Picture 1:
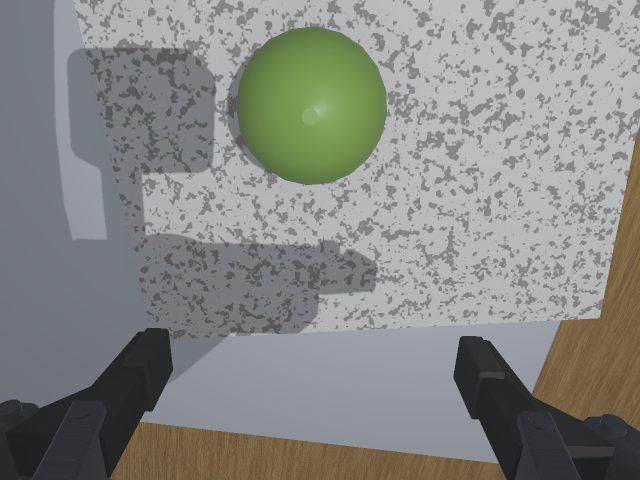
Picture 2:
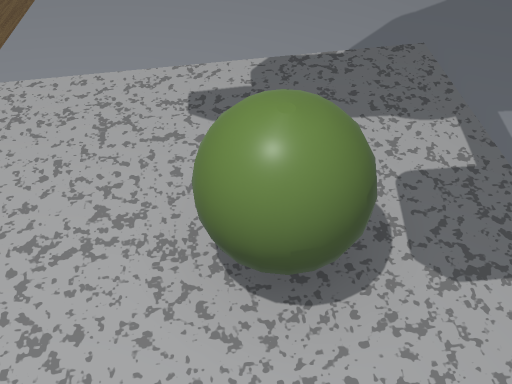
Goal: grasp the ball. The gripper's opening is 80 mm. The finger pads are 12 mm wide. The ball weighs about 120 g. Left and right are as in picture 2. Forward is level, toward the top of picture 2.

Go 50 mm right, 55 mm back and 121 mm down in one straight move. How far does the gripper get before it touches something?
About 100 mm
